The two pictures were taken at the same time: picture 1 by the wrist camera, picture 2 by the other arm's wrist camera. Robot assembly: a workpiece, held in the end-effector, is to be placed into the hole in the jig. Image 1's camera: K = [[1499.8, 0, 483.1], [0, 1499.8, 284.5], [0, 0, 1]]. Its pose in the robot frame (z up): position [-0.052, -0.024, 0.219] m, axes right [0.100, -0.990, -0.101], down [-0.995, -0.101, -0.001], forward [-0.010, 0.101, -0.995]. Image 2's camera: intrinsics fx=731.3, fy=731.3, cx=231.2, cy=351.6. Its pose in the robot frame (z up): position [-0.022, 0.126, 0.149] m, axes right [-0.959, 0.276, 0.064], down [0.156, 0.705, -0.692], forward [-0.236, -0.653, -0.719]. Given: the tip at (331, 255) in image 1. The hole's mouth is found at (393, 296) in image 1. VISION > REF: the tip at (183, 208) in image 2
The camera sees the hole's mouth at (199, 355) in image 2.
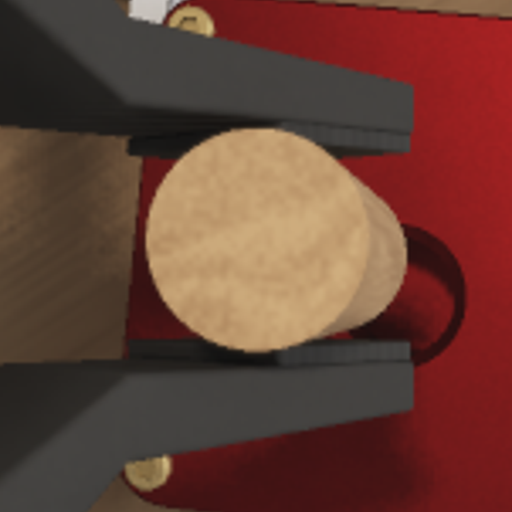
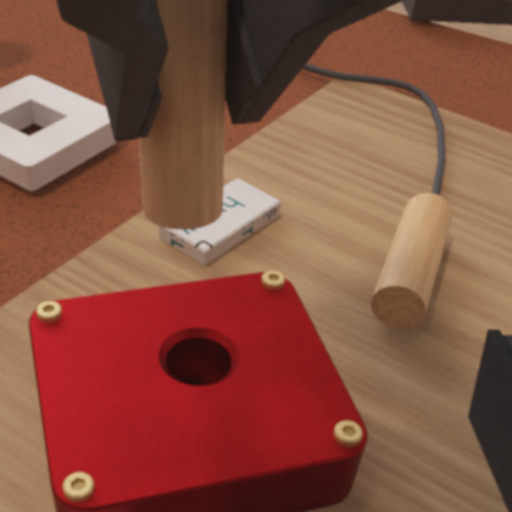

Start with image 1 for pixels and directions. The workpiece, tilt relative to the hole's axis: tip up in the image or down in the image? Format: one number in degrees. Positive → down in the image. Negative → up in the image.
0
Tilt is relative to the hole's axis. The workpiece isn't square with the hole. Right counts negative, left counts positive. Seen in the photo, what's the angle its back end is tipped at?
-6°
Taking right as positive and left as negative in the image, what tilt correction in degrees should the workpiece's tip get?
6°
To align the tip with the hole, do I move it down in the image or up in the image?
down
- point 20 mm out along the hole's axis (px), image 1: (366, 298)
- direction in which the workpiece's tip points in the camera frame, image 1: [0.00, 0.00, 1.00]
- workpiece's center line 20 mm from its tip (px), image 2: (181, 111)
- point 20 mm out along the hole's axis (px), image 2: (201, 294)
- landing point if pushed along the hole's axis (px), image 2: (180, 358)
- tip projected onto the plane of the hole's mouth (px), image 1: (396, 262)
